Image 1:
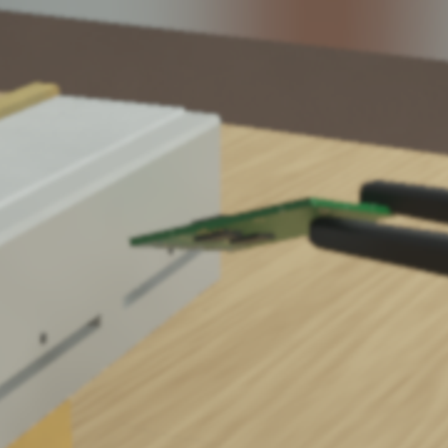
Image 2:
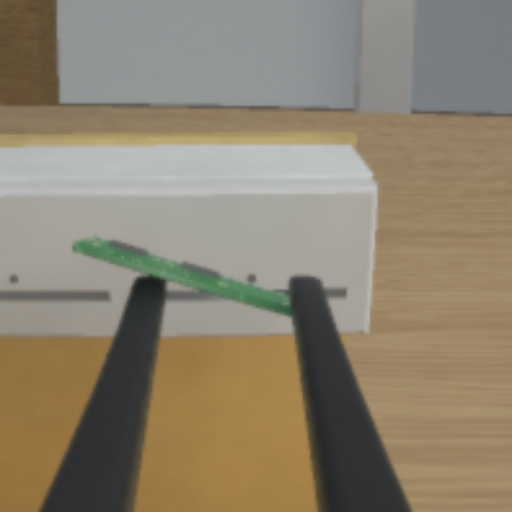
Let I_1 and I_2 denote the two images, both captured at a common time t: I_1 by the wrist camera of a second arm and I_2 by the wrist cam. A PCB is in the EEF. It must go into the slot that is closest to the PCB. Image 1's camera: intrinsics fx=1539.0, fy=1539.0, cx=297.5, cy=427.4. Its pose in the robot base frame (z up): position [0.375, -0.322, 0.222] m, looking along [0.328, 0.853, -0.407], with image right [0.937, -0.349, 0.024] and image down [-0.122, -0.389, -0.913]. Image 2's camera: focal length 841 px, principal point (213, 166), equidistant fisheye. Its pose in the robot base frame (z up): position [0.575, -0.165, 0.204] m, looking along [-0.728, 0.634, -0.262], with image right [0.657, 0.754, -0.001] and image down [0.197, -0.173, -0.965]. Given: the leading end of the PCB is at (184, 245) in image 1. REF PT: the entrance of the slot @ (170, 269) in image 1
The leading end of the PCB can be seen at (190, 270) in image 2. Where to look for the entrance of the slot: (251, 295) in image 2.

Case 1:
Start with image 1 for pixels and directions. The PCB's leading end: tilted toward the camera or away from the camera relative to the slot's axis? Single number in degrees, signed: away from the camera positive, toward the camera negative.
6

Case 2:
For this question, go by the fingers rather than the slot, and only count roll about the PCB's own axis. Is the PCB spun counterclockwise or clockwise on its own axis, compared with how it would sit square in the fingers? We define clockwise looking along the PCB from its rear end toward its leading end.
clockwise

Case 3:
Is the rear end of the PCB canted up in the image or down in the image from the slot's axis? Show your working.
Leading end at (184, 245)
30 mm back along its center line: (335, 211)
If it were straight, that would be at (341, 266)
The difference has a component of 52.7 px up in the image
At about 5.77 px/mm, that's 52.7 / 5.77 = 9.1 mm
Its rear end leans asin(9.1 / 30) = 18° that way, so its leading end points down in the image
Answer: up

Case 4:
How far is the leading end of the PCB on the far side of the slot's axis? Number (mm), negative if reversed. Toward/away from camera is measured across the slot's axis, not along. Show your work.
Image 1: leading end at (184, 245), slot at (170, 269)
Image 2: leading end at (190, 270), slot at (251, 295)
Let g be the gap along the axis, d the offset away from image 1's camera, and s the offset downward in image 1
s ≈ -4.7 mm
In image 1 it looks 1.9 mm out along the axis: 0.92 g + 0.38 d = 1.9
In image 2 it looks -11.3 mm across the axis (right is positive): 0.88 d - 0.48 s = -11.3
Solving: g = 8.4 mm, d = -15.4 mm
Answer: -15.4

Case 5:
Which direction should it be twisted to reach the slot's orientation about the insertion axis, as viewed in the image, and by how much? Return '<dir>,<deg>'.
counterclockwise,18
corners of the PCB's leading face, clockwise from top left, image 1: (128, 237), (231, 244), (232, 252), (129, 247)
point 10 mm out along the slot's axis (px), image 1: (218, 276)
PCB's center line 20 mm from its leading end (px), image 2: (192, 277)
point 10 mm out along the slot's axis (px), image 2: (254, 314)
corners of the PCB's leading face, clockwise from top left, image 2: (96, 236), (287, 294), (285, 302), (94, 244)
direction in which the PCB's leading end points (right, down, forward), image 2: [-0.04, 0.06, 1.00]
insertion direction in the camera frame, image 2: [-0.03, -0.26, 0.96]
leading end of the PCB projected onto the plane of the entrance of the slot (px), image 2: (190, 255)
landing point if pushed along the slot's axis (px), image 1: (141, 240)

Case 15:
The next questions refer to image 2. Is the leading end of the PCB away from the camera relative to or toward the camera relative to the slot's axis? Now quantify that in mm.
10.7 mm toward

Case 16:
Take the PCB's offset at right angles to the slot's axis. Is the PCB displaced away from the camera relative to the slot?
No

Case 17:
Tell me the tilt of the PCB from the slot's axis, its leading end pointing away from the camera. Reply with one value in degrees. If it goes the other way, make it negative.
18

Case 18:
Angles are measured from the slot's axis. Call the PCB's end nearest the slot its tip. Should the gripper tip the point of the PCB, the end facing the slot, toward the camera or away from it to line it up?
Toward the camera

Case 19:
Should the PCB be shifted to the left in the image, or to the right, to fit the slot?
It should be shifted to the right.

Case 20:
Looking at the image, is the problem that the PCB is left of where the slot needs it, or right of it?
It's left of it.
